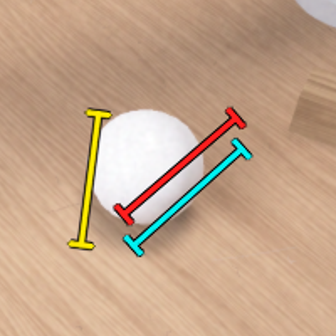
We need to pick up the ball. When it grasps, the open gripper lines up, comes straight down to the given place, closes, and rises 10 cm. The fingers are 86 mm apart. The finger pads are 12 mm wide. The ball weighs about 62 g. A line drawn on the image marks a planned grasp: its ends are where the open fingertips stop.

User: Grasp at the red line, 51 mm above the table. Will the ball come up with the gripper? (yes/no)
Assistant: no
